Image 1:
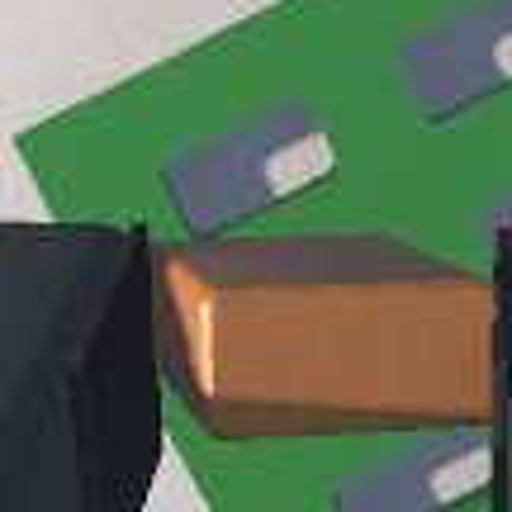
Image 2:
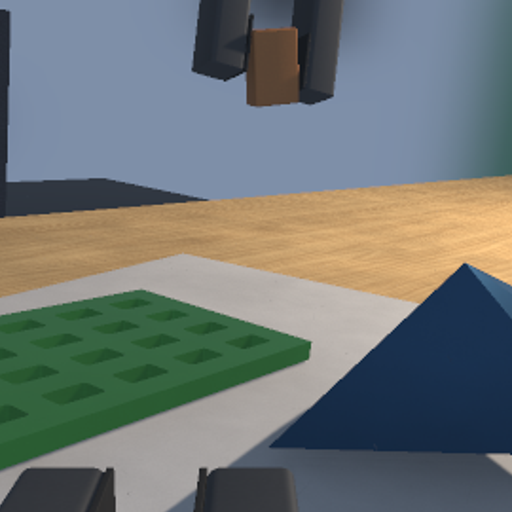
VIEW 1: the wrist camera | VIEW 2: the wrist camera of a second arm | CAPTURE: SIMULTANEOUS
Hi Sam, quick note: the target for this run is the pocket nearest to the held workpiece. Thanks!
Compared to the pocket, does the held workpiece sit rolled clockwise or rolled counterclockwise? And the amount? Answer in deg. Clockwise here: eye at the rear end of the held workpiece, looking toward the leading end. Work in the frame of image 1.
27° clockwise

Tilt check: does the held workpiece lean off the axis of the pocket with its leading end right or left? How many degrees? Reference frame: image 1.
10° left

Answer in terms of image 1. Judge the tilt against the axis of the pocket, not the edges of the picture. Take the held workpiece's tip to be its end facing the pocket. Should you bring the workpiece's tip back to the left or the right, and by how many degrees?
The right, 10°

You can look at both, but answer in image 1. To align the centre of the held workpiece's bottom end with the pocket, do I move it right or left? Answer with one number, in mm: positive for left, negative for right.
0.4
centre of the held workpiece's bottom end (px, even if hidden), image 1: (269, 298)
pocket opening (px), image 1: (248, 170)
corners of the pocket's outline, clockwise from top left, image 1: (154, 168), (302, 93), (343, 172), (195, 247)
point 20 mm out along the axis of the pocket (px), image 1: (250, 190)
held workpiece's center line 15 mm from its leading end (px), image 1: (317, 333)
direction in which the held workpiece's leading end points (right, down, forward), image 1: [-0.32, 0.06, 0.95]
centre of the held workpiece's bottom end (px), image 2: (273, 104)
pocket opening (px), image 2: (247, 341)
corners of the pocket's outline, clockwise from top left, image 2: (222, 342), (251, 334), (272, 340), (243, 349)
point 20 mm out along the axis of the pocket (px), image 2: (253, 290)
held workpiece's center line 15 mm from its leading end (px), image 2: (271, 59)
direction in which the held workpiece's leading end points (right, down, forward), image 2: [0.04, 0.93, 0.36]
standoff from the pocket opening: 88.1 mm
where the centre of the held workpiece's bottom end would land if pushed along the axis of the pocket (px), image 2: (247, 341)
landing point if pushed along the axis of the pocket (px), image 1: (252, 166)
